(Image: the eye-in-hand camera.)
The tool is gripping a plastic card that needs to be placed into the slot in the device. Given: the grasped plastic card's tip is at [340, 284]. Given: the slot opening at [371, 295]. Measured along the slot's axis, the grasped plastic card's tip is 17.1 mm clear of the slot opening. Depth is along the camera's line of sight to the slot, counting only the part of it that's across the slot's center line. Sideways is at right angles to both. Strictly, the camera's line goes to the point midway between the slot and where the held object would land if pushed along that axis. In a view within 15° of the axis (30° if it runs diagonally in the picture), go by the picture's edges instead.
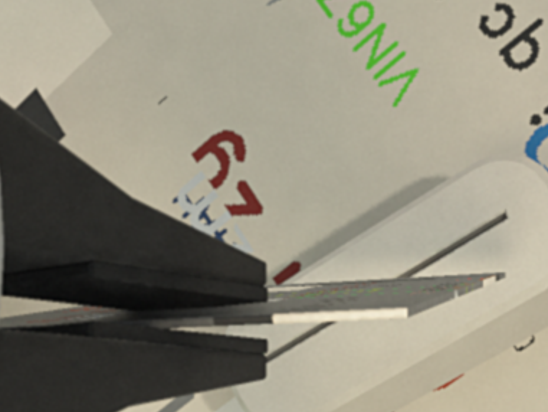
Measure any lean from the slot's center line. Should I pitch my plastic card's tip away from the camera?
No.
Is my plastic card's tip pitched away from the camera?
Yes.
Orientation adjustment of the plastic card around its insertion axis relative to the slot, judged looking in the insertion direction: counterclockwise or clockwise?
counterclockwise
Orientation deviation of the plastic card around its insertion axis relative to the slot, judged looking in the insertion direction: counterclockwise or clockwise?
clockwise
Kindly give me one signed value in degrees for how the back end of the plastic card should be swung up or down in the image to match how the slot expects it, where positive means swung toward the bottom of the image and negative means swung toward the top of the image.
-7°
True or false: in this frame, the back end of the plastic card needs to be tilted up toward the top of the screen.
True
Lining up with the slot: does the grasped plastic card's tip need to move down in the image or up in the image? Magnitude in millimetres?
0 mm
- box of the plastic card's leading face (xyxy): [196, 272, 496, 294]
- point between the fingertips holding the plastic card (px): [208, 325]
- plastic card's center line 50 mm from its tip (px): [247, 302]
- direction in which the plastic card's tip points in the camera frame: [0.34, -0.17, 0.93]
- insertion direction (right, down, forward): [0.43, 0.00, 0.90]
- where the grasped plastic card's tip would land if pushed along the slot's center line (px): [371, 295]
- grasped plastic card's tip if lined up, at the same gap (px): [339, 284]
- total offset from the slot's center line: 0 mm
